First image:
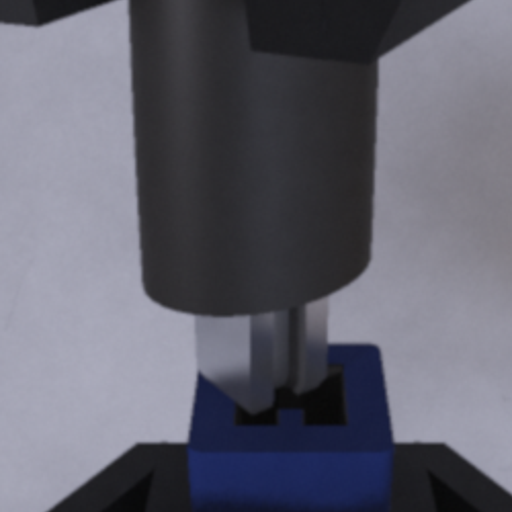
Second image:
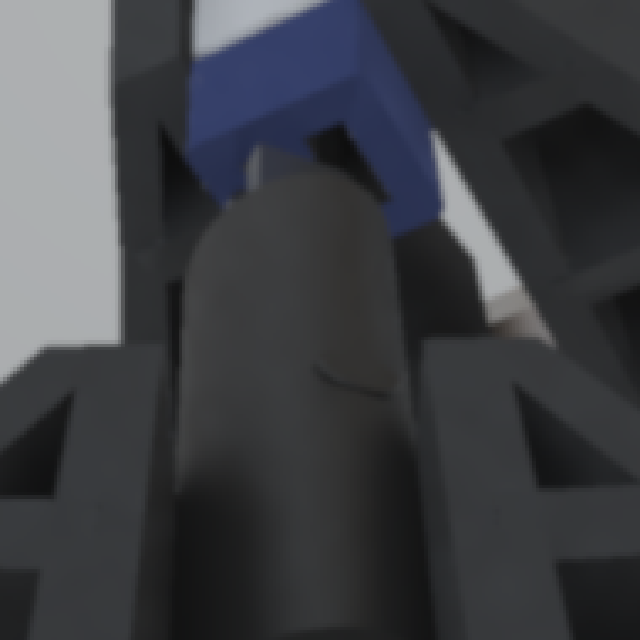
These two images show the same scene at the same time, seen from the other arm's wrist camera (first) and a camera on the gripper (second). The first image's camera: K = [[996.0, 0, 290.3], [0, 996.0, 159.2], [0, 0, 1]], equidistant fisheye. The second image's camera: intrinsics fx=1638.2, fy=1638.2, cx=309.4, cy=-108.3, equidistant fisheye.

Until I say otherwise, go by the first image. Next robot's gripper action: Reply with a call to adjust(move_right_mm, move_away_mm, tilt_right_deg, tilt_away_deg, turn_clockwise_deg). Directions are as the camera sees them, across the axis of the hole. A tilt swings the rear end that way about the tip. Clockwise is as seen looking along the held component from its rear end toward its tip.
adjust(1.5, -0.7, 0, -1, 38)
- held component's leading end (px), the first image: (261, 382)
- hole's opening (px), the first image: (290, 393)
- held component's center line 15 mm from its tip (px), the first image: (259, 100)
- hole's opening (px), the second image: (317, 183)
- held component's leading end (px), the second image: (283, 187)
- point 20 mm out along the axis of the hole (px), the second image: (336, 487)
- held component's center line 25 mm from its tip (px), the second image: (297, 584)
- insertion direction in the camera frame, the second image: [-0.03, -0.46, 0.89]
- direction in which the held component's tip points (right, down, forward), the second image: [-0.03, -0.44, 0.90]
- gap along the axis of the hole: 0.2 mm
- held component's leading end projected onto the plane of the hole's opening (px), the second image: (283, 185)
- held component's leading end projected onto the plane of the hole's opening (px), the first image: (261, 385)
